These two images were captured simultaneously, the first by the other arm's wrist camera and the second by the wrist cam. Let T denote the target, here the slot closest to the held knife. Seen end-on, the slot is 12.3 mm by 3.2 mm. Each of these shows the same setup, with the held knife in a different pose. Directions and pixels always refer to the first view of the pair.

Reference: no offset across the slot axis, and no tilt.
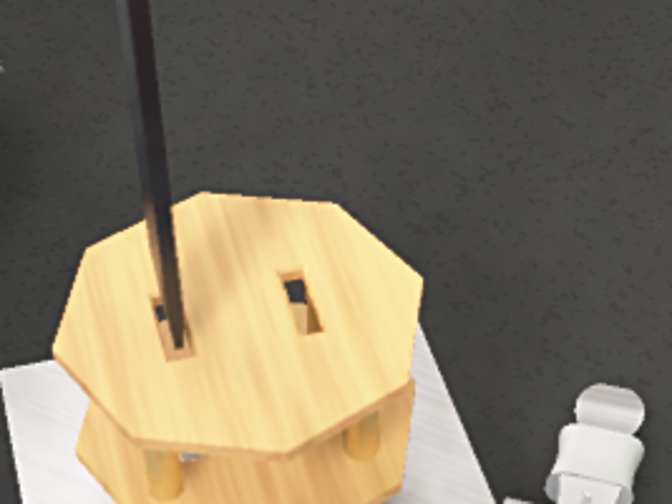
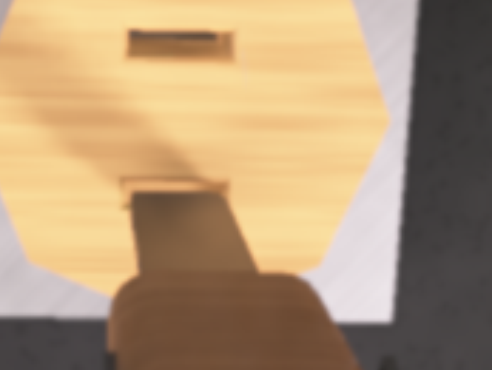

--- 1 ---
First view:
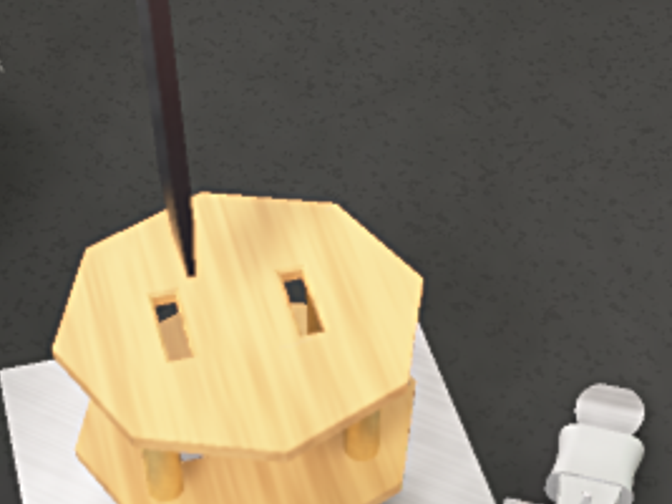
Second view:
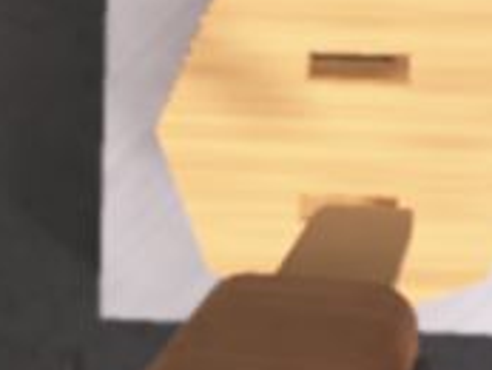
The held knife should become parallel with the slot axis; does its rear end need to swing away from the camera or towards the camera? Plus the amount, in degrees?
9 degrees towards
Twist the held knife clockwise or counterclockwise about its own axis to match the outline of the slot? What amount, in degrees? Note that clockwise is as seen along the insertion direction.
0 degrees
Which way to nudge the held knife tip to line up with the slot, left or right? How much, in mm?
2.5 mm left
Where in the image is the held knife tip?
(183, 255)
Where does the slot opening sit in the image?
(172, 324)
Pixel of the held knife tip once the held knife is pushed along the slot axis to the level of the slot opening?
(192, 328)
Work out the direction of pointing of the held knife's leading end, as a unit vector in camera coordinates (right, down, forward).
[0.05, 0.70, 0.72]
